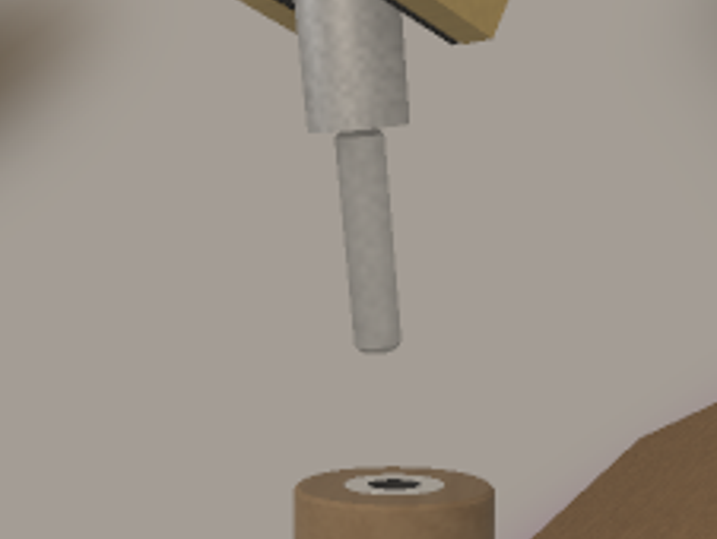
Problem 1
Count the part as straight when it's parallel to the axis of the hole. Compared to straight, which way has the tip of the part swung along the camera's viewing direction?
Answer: Away from the camera

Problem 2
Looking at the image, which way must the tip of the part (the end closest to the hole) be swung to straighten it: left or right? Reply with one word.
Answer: left

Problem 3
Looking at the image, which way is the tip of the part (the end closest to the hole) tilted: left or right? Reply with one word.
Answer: right

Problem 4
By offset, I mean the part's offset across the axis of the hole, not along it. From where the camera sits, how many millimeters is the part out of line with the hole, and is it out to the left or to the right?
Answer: 1.4 mm, to the left

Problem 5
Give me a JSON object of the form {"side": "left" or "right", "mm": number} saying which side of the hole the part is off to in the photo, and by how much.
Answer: {"side": "left", "mm": 1.4}

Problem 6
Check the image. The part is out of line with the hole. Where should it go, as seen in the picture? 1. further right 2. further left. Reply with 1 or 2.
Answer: 1
